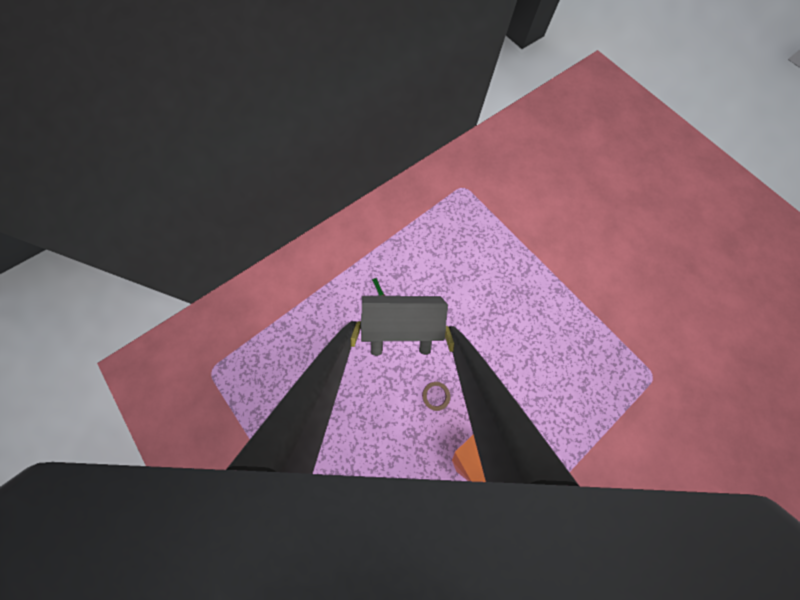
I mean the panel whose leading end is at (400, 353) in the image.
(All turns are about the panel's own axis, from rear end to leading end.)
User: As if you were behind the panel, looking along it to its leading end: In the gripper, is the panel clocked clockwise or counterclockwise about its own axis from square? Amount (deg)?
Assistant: 8.2° counterclockwise
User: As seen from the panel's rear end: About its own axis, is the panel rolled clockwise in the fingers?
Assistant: no
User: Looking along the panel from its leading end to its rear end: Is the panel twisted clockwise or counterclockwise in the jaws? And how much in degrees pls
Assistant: 8.2° clockwise
